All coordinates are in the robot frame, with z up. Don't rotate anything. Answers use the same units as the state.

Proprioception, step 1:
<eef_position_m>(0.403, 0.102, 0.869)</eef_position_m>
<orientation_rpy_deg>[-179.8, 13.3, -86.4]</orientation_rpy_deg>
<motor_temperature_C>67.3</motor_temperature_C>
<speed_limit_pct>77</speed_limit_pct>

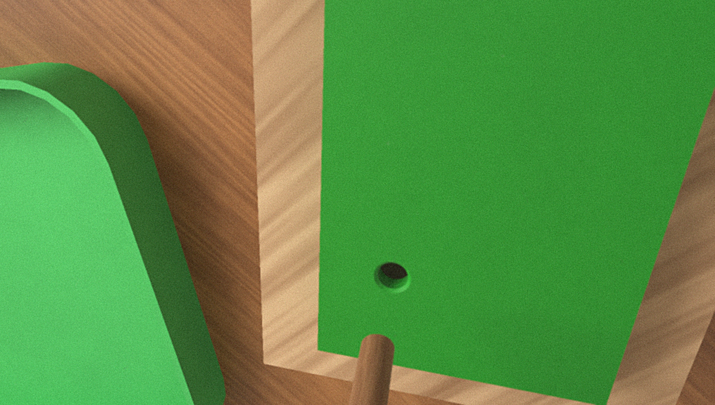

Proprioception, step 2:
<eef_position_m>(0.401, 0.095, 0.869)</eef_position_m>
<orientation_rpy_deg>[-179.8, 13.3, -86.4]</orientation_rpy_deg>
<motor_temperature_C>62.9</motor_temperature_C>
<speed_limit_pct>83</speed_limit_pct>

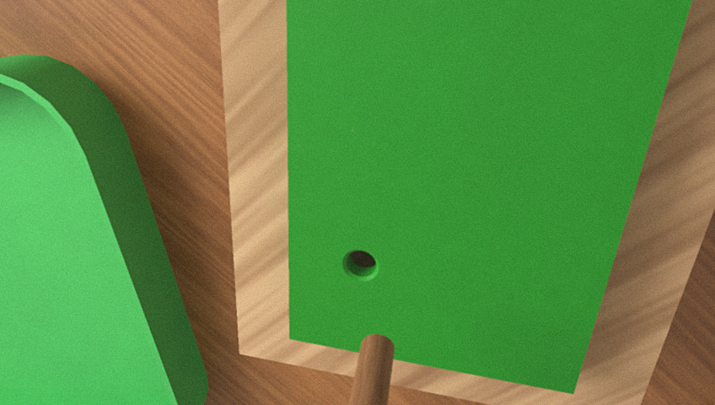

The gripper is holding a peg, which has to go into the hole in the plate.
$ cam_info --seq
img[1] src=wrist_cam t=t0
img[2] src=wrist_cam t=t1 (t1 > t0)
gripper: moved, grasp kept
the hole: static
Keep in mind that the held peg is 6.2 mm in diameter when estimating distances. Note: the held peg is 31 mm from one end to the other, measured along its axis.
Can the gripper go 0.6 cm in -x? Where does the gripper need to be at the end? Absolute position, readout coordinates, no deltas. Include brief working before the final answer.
Now at (0.401, 0.095, 0.869)
Move by (-0.006, 0.000, 0.000)
x: 0.401 - 0.006 = 0.395
y: 0.095 + 0.000 = 0.095
z: 0.869 + 0.000 = 0.869
=> (0.395, 0.095, 0.869)

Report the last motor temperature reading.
62.9 C
